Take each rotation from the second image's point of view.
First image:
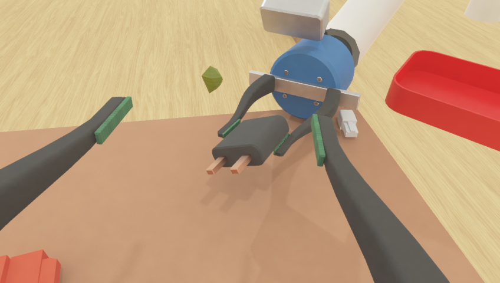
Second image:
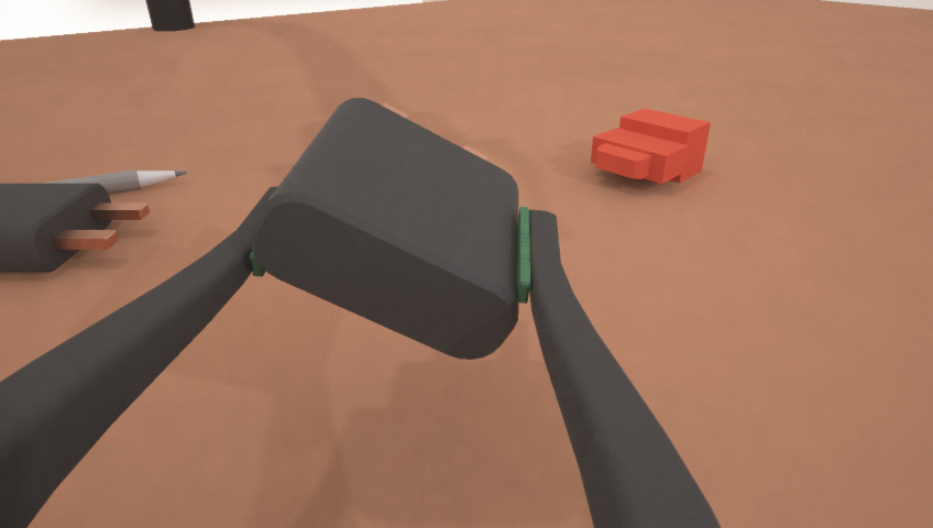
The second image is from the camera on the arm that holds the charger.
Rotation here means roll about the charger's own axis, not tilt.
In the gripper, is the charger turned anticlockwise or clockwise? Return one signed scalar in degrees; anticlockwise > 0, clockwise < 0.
-24
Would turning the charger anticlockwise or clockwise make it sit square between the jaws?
Anticlockwise
